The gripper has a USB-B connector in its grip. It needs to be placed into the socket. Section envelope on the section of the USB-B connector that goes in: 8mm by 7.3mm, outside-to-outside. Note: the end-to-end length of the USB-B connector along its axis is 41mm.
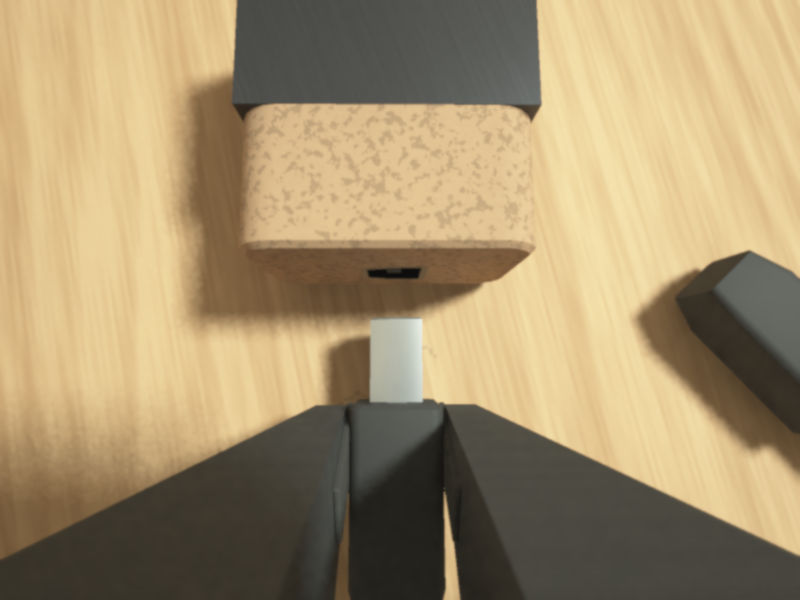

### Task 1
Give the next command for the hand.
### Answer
It's lined up and straight, so slide it straight in.

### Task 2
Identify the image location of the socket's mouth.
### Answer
(393, 273)

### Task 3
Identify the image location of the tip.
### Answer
(395, 320)

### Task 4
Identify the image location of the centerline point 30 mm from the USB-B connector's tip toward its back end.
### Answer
(396, 531)

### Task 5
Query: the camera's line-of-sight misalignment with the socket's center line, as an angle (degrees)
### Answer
79°

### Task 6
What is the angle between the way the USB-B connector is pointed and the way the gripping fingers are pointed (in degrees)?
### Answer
64°

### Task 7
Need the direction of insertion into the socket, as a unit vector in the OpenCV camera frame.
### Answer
[0.00, -0.99, 0.13]

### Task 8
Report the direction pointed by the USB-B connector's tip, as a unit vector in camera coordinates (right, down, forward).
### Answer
[0.00, -0.99, 0.13]

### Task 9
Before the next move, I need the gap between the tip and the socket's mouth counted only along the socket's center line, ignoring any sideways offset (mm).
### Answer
7 mm

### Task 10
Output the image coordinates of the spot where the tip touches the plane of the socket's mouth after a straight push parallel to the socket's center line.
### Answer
(395, 273)
